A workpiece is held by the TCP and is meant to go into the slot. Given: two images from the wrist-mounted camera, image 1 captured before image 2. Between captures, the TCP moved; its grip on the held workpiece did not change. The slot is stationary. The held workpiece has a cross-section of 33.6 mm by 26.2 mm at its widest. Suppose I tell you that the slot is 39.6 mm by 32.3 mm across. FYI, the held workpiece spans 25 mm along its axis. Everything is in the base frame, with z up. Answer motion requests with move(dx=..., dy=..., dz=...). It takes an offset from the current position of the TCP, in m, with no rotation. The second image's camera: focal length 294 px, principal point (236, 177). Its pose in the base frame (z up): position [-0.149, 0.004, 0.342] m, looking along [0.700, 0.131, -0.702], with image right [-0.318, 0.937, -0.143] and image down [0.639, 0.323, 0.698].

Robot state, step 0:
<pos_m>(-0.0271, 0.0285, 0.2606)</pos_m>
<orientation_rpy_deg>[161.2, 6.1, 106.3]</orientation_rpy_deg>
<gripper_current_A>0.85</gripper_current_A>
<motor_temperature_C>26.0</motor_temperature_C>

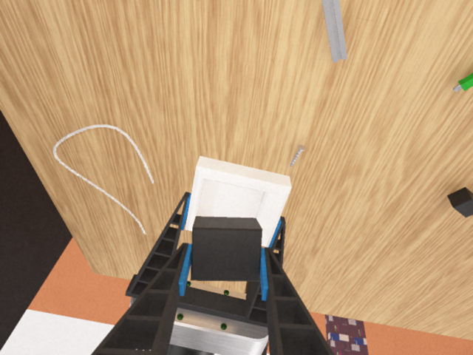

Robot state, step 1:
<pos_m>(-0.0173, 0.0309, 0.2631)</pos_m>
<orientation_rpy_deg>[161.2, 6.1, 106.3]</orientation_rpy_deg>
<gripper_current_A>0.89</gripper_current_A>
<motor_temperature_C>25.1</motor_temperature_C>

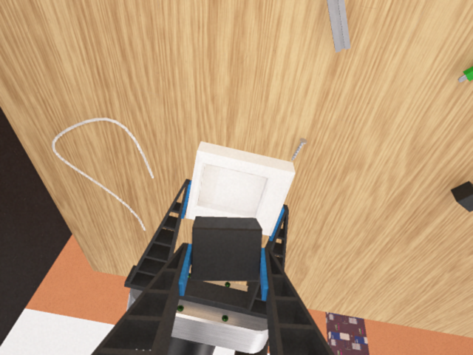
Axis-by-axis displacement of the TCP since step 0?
(0.0098, 0.0024, 0.0025)
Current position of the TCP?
(-0.0173, 0.0309, 0.2631)
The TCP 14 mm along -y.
move(dx=0.0000, dy=-0.0140, dz=0.0000)
